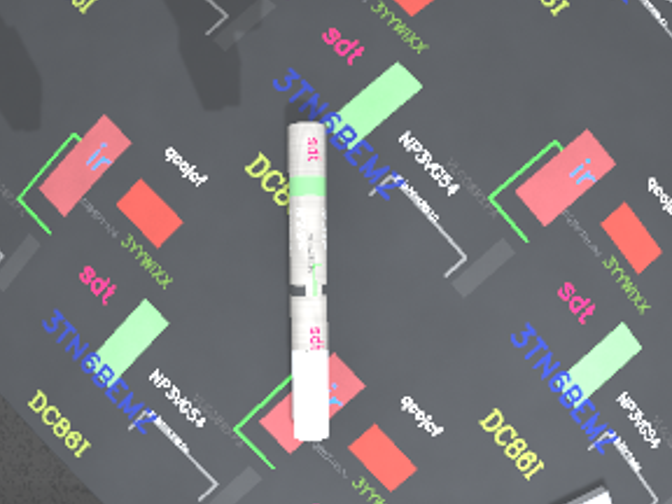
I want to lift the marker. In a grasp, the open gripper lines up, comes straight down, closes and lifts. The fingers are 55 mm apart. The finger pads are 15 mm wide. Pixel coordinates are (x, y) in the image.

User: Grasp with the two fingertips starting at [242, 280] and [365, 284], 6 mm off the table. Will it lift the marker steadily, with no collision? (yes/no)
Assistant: yes
